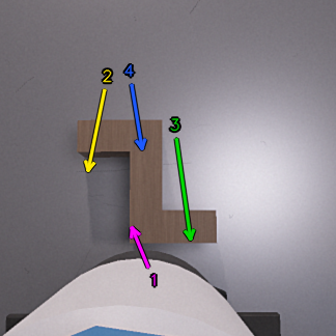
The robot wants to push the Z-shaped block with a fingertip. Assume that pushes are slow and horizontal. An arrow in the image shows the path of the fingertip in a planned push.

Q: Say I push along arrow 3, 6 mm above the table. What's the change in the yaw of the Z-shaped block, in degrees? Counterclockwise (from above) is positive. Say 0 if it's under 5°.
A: -13

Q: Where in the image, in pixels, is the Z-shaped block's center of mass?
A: [146, 182]

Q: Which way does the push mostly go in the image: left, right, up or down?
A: down

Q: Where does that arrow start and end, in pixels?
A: From [176, 139] to [190, 239]
